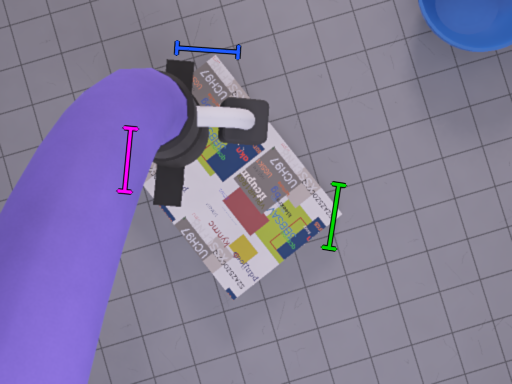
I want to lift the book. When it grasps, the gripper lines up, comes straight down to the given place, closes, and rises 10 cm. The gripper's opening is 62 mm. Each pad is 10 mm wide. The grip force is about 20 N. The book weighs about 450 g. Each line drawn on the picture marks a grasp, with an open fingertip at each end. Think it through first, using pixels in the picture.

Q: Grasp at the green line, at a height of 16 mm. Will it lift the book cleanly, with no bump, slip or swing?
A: Open fingertips: (329, 248) and (338, 184)
Way in: clear.
The fingers overlap it by 5 mm from their tips.
They meet a corner or a slope.
That's too steep for friction to hold.
Answer: No
